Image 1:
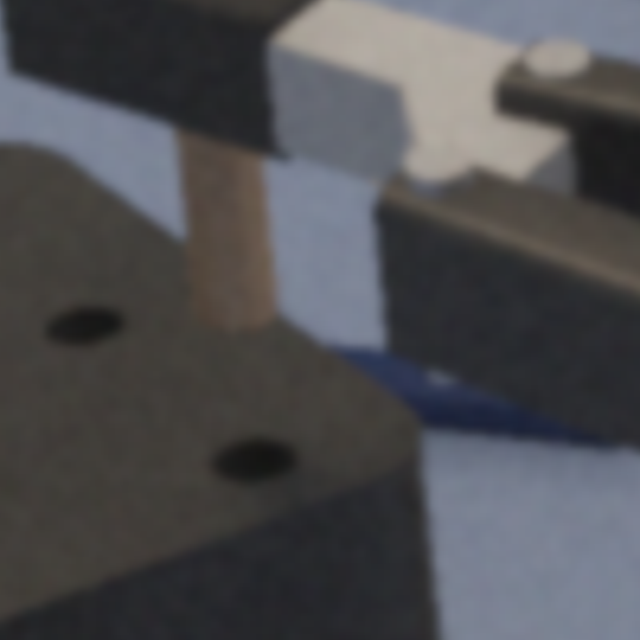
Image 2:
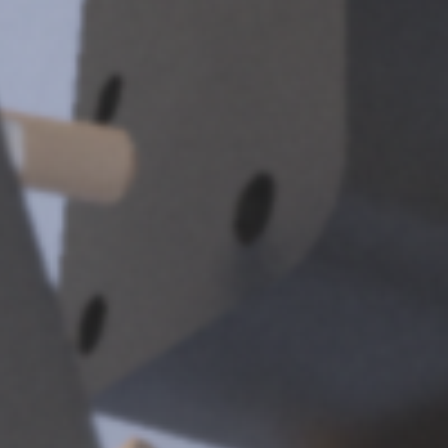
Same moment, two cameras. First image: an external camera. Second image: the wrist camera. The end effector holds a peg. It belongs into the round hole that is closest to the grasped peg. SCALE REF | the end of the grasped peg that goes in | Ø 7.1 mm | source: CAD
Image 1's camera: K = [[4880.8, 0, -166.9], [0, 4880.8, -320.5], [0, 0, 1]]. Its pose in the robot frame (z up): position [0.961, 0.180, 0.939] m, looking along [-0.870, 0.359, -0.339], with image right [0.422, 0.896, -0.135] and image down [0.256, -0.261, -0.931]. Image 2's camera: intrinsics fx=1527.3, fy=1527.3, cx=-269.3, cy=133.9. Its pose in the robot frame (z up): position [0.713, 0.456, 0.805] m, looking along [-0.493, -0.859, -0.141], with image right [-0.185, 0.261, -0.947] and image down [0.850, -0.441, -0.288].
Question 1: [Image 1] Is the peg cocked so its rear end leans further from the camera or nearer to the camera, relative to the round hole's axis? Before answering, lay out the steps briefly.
If it were straight, the peg would be seen about 62° from end-on
It's seen about 56° from end-on
Its rear end leans 62 - 56 = 6° nearer to the camera, so its tip points further from the camera
=> Nearer

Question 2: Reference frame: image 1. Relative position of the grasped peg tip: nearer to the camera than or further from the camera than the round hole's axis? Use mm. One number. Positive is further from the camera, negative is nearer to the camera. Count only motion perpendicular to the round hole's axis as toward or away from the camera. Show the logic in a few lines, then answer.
Image 1: tip at [237, 318], round hole at [254, 458]
Image 2: tip at [125, 169], round hole at [252, 208]
Let g be the gap along the axis, d the offset away from image 1's camera, and s the offset to the right in image 1
s ≈ 0.0 mm
In image 1 it looks 11.5 mm out along the axis: 0.87 g + 0.49 d = 11.5
In image 2 it looks 0.0 mm across the axis (down is positive): -0.99 d - 0.11 s = 0.0
Solving: g = 13.2 mm, d = 0.0 mm
=> 0.0
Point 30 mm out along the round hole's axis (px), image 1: [215, 135]
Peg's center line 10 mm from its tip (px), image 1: [226, 216]
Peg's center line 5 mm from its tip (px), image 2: [75, 160]
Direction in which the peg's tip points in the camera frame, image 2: [0.97, 0.17, 0.15]
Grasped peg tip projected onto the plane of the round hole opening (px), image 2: [251, 209]
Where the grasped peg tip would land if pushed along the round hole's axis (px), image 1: [254, 459]
